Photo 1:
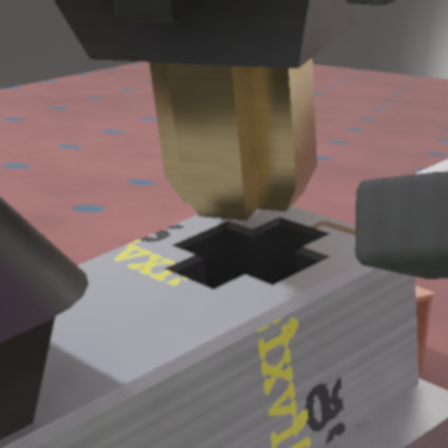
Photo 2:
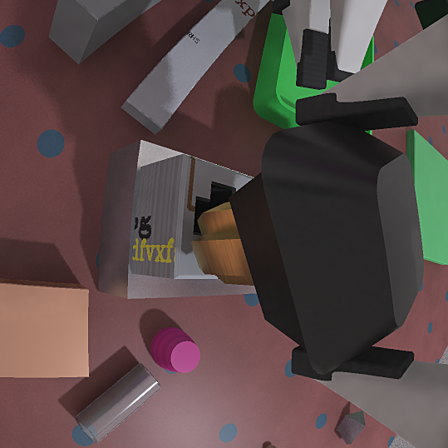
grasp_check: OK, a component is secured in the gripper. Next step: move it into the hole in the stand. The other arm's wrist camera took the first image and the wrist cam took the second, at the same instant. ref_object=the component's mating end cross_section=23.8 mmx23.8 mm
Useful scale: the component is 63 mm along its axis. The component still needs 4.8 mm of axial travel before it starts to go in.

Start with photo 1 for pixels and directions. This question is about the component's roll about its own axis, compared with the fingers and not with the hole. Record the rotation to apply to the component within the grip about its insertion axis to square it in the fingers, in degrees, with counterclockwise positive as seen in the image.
-22°

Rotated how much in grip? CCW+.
+22°

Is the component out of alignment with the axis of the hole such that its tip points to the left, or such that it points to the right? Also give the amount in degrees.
Left, 2°

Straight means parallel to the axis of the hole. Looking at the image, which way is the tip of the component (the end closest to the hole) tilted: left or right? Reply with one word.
left

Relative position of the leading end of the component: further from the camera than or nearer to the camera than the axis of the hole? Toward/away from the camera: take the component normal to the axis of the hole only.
Further

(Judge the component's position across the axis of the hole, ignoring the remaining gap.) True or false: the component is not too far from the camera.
False

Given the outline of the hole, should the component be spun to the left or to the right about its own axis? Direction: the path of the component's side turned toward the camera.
Left
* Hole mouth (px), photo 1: [248, 250]
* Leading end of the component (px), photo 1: [243, 198]
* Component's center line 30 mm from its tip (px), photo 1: [227, 16]
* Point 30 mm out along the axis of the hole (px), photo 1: [224, 67]
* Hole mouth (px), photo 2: [221, 220]
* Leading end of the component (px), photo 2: [214, 243]
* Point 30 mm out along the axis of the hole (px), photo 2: [292, 216]
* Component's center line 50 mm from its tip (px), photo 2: [356, 237]
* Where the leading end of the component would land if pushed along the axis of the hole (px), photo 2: [205, 243]
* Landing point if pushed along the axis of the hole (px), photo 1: [247, 223]

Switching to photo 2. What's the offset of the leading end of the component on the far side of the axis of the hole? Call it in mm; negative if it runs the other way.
-8.5

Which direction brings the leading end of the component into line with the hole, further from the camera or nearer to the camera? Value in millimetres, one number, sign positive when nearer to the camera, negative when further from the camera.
-8.5

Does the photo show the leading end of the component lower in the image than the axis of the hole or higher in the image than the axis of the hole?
Lower

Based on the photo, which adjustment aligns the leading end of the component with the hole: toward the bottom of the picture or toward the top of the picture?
Up
